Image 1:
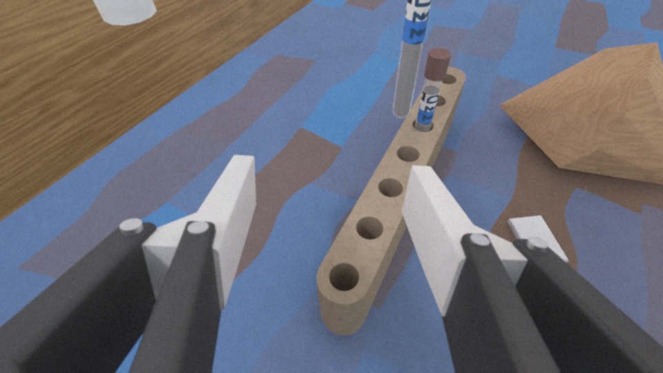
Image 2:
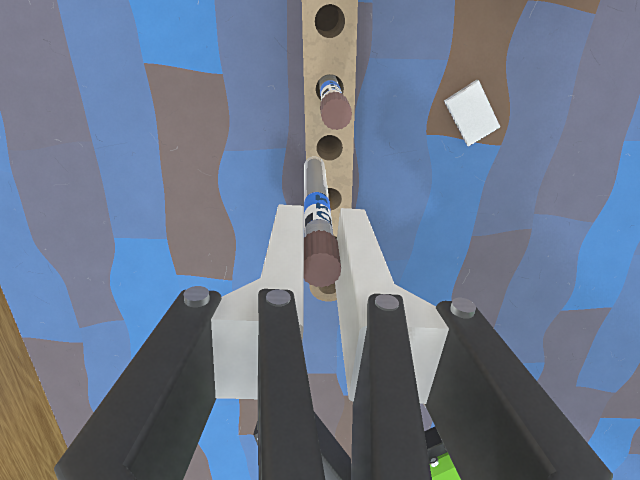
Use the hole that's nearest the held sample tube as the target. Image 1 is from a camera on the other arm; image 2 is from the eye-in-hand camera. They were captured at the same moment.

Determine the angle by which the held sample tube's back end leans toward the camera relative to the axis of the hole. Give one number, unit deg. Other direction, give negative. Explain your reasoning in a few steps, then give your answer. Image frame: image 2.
If it were straight, the held sample tube would be seen about 20° from end-on
It's seen about 20° from end-on
Its back end leans 20 - 20 = 0°
Final answer: 0
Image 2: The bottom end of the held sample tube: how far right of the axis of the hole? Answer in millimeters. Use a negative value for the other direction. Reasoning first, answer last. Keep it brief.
Tip at (314, 163), hole at (329, 147)
Gap along the axis ≈ 22.5 mm
Pushed straight in, it lands at (313, 147)
Its miss has a component of 16.3 px left
Scale that way ≈ 2.11 px/mm
Offset = 16.3 / 2.11 = 7.7 mm
Final answer: -7.7
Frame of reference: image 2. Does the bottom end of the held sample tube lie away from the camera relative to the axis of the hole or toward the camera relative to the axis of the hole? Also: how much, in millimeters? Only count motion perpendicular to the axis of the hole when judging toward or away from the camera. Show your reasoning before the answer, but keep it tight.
Image 2: tip at (314, 163), hole at (329, 147)
Image 1: tip at (400, 116), hole at (408, 153)
Let g be the gap along the axis, d the offset away from image 2's camera, and s the offset to the right in image 2
s ≈ -7.7 mm
In image 2 it looks 5.3 mm out along the axis: 0.31 g + 0.95 d + 0.06 s = 5.3
In image 1 it looks 17.7 mm out along the axis: 0.72 g - 0.69 d - 0.06 s = 17.7
Solving: g = 22.7 mm, d = -1.3 mm
Final answer: Toward, 1.3 mm
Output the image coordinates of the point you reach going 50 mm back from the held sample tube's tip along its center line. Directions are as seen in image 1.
(416, 14)
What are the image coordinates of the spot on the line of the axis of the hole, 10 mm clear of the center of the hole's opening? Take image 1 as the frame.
(410, 140)
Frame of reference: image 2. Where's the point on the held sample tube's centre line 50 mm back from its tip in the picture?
(317, 216)
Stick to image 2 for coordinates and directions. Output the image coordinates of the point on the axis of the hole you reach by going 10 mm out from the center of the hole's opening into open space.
(330, 154)
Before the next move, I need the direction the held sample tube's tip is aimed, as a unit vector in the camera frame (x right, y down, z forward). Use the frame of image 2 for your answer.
[-0.03, -0.50, 0.86]
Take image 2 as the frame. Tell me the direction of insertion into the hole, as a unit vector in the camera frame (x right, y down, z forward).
[-0.03, -0.50, 0.86]
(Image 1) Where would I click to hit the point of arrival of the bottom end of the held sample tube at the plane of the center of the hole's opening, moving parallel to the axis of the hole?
(395, 148)
